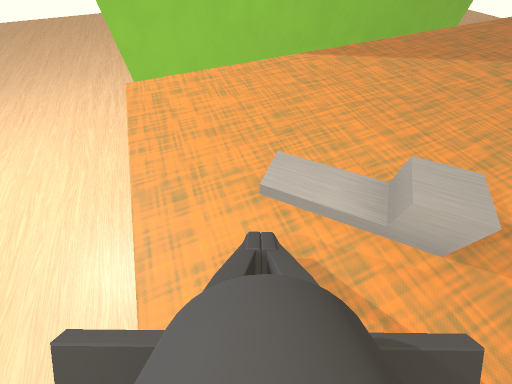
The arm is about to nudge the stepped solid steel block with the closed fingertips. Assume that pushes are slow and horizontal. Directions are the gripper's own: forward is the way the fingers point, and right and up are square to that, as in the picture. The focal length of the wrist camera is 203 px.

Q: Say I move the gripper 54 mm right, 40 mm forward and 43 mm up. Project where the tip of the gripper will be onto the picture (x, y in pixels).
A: [317, 185]

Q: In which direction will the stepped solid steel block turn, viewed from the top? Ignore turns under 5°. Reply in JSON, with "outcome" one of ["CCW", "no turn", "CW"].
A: {"outcome": "CW"}

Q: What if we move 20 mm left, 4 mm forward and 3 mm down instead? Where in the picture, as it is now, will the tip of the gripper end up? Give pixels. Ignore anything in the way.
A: [235, 247]

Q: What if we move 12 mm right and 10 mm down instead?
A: [275, 257]
